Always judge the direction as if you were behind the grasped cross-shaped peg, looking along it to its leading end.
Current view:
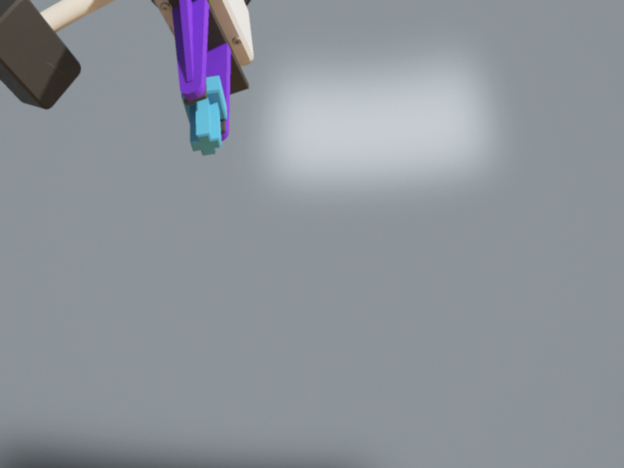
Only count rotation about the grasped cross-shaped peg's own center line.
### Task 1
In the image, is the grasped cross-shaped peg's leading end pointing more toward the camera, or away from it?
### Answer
toward

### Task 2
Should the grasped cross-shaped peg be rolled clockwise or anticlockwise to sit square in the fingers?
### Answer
clockwise

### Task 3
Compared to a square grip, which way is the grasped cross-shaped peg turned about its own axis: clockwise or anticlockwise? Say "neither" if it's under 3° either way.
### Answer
anticlockwise
